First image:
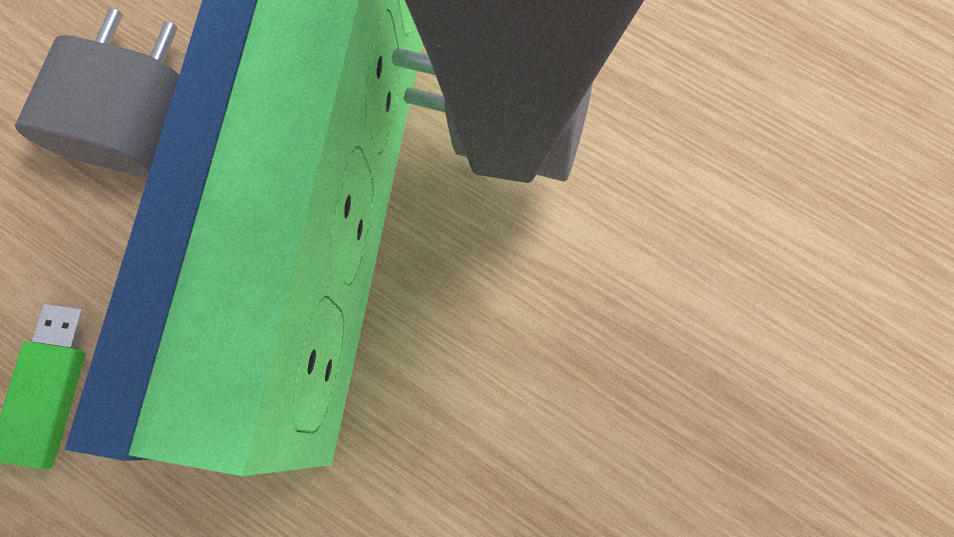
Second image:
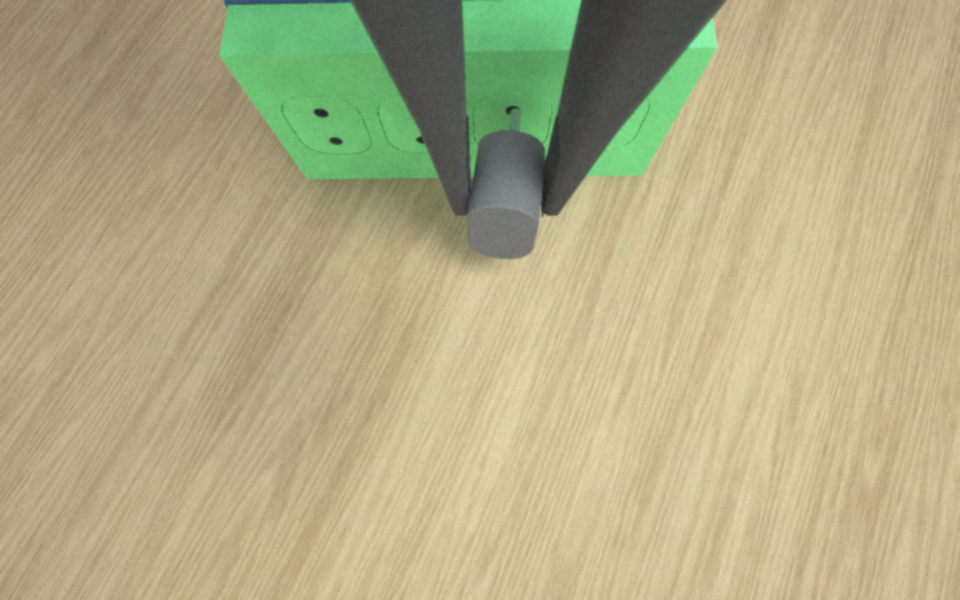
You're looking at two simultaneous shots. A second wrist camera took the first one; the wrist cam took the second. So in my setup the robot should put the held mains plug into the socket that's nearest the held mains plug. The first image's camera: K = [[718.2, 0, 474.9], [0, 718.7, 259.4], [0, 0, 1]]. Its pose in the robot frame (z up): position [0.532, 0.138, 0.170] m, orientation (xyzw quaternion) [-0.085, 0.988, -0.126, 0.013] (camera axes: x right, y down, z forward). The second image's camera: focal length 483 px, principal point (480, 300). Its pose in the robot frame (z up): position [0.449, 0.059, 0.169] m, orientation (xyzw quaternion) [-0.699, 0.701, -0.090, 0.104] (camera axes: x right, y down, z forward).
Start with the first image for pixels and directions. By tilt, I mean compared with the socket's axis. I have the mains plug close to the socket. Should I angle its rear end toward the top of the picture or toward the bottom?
Top
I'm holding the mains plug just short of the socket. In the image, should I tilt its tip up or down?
Down
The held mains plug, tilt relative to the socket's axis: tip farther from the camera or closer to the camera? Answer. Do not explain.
farther
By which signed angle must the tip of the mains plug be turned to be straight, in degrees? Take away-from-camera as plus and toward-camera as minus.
-7°
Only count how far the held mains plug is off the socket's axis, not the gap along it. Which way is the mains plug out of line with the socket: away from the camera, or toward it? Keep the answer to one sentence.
It is out of line toward the camera.
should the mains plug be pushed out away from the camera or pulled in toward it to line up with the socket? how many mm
pushed out away from the camera, 4 mm
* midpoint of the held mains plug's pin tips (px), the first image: (400, 76)
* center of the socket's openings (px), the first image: (384, 85)
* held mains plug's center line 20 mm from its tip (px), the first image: (473, 93)
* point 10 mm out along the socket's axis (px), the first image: (420, 91)
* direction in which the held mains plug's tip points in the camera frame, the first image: [-0.95, -0.26, 0.14]
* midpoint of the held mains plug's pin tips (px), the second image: (514, 128)
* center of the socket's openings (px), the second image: (511, 125)
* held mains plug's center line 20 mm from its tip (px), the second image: (509, 170)
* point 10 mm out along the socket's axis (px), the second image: (511, 146)
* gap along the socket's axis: 5 mm
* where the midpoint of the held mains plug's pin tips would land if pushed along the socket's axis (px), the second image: (514, 118)
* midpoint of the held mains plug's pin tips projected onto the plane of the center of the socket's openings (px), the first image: (382, 73)
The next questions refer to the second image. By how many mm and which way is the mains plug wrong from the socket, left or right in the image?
1 mm right
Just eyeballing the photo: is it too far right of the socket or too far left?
It's too far right.
